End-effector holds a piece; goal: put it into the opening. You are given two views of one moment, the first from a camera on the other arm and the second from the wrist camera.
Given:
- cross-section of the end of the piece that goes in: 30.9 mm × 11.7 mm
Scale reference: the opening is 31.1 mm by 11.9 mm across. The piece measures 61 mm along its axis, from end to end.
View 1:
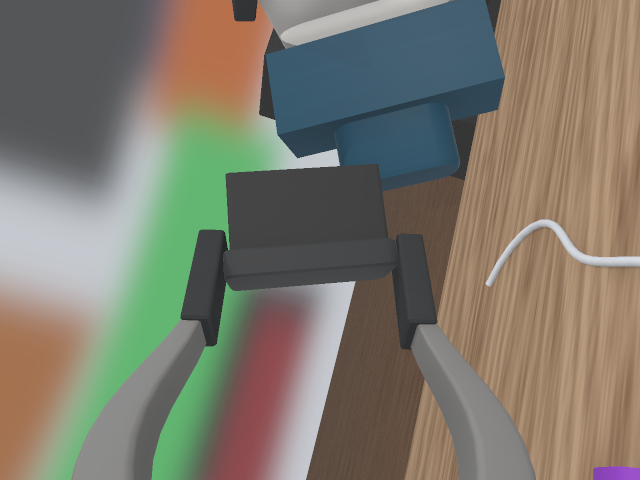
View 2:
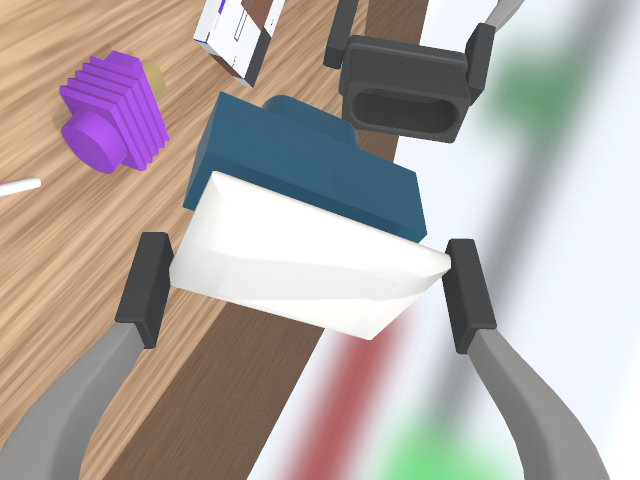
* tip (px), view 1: (401, 180)
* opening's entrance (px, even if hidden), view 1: (301, 180)
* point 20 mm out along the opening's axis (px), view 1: (294, 106)
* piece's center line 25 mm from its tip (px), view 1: (384, 94)
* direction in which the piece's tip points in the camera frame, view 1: [0.15, 0.96, -0.22]
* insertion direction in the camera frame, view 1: [0.10, 0.97, -0.24]
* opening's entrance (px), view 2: (404, 113)
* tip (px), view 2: (310, 123)
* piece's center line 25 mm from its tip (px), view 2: (309, 178)
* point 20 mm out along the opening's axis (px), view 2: (407, 157)
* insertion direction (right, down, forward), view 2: [0.06, -0.75, 0.66]
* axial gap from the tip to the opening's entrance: 1.2 mm
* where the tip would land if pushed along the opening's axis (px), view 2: (310, 120)
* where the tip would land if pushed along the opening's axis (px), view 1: (402, 185)

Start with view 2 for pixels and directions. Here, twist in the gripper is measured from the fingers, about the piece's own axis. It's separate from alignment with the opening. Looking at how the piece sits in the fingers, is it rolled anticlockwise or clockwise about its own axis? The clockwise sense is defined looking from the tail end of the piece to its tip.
clockwise

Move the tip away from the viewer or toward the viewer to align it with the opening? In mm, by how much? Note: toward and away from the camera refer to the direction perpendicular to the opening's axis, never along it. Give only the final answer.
2.8 mm toward

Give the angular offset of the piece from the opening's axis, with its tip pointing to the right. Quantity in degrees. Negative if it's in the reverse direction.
-3.4

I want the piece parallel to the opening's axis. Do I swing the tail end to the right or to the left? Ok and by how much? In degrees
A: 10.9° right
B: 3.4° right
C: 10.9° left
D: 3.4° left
D

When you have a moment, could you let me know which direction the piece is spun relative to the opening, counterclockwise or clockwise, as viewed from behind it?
Clockwise

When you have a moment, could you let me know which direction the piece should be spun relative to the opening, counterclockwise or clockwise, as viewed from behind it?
Counterclockwise

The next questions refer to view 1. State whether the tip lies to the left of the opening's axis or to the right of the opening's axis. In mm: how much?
24.8 mm right

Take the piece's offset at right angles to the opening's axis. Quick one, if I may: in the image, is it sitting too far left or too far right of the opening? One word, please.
right
